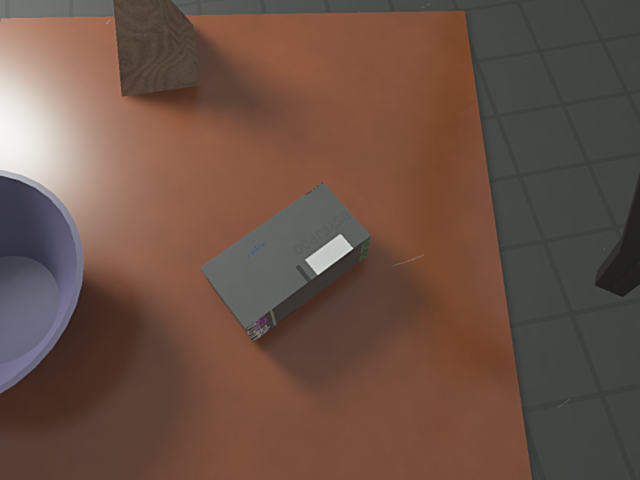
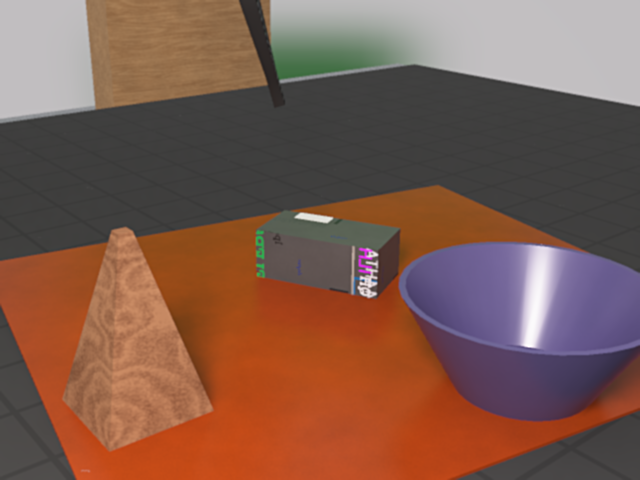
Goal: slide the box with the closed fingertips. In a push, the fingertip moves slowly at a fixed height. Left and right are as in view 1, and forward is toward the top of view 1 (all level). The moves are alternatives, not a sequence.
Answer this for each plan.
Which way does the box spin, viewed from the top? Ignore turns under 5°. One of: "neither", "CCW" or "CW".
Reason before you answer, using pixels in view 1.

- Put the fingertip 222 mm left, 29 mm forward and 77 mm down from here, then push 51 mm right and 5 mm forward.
Center of mass: [287, 261]
Path: [172, 277] to [257, 269]
The line of the push goes through the center of mass.
The fingertip meets that side 58° from head-on, so it slides along it, and the force ends up right of the center of mass.
That turns it counterclockwise.
Answer: CCW

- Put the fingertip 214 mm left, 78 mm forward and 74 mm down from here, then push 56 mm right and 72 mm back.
Center of mass: [287, 261]
Path: [192, 203] to [278, 313]
Looking along the push, its line passes 23 mm right of the center of mass.
Pushing on the right turns it counterclockwise.
Answer: CCW

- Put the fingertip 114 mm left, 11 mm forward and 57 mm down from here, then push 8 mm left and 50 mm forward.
Center of mass: [287, 261]
Path: [354, 297] to [338, 217]
Looking along the push, its line passes 34 mm right of the center of mass.
Pushing on the right turns it counterclockwise.
Answer: CCW
